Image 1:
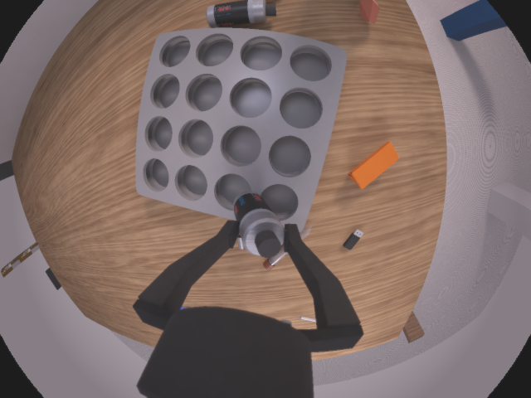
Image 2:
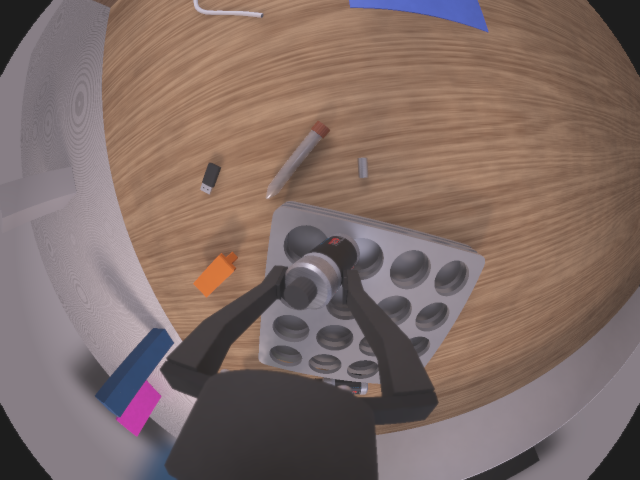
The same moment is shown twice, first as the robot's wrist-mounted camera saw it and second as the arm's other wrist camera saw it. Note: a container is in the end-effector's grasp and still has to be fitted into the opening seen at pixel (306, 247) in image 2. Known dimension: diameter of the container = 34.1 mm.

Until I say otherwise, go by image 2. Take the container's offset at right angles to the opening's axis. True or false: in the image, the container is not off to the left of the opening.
True
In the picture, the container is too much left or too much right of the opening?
Too much right
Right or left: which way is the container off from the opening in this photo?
It's off to the right.
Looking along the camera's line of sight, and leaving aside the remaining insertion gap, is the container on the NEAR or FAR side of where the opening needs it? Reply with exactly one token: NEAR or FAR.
NEAR
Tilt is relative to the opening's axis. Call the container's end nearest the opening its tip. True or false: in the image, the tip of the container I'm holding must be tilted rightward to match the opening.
False
